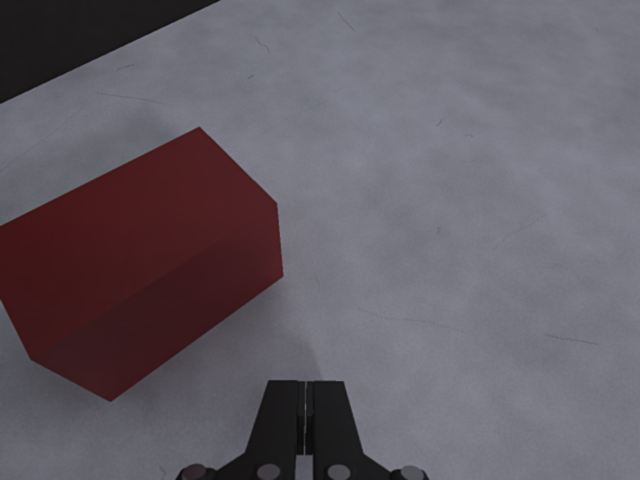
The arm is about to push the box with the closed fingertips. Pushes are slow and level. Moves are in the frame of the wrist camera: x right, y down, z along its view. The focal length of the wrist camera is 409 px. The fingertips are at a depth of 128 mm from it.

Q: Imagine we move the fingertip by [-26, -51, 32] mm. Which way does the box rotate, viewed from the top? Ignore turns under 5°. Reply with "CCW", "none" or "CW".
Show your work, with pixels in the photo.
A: The push goes from [305, 399] to [241, 237].
In the photo, it goes mostly up.
The center of mass is at [155, 261]. Projected to the push's height, it's at [168, 282].
The push's line passes right of the center of mass.
Pushing up, right of the center of mass, turns it counterclockwise.
Answer: CCW
